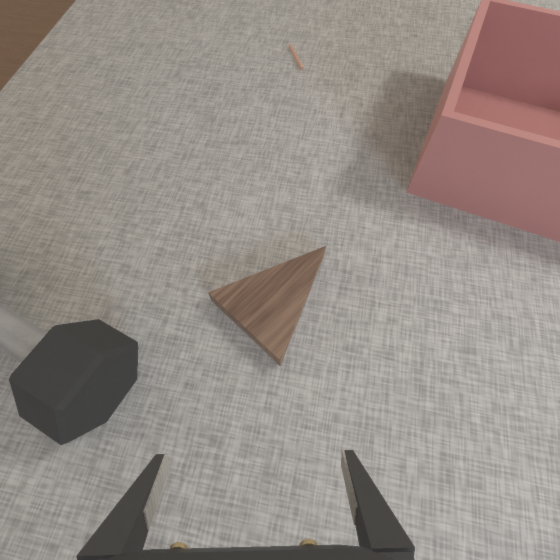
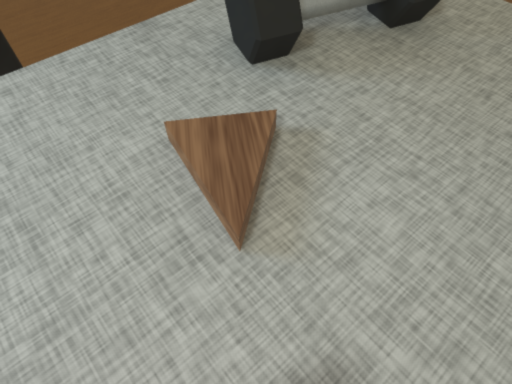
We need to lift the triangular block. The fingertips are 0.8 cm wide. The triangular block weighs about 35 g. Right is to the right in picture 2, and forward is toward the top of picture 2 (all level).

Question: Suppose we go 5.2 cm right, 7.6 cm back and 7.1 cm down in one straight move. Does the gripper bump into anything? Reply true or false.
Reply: false
